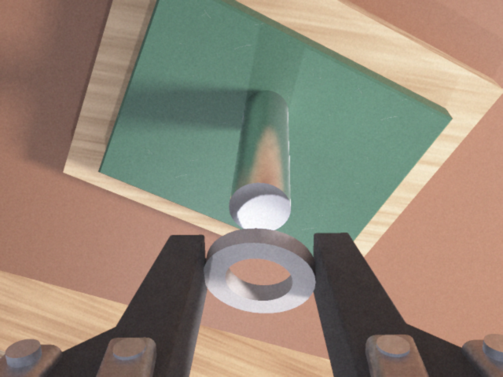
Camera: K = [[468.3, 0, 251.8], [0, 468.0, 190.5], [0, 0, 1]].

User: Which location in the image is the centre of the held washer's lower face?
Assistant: (260, 264)

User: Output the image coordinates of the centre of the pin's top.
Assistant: (259, 208)

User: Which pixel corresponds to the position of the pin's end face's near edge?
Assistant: (261, 182)

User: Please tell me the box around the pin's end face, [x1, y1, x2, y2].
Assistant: [228, 182, 290, 232]

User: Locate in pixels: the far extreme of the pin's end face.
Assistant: (258, 232)

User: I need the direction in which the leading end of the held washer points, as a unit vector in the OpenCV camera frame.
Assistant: [0.10, -0.66, 0.74]

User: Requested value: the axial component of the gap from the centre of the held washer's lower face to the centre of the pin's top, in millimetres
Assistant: 6.3 mm

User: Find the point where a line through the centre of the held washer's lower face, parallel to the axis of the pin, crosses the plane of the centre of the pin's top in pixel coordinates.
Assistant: (261, 248)

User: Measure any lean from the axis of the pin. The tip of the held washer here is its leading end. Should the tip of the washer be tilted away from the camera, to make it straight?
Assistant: Yes

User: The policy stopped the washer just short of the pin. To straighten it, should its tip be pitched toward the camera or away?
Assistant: Its tip should be pitched away from the camera.

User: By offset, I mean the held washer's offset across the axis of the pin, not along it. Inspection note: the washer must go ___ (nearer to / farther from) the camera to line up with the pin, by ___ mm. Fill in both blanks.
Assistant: Nearer to, 12.8 mm

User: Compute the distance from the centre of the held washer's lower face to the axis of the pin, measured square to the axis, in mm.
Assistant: 12.8 mm
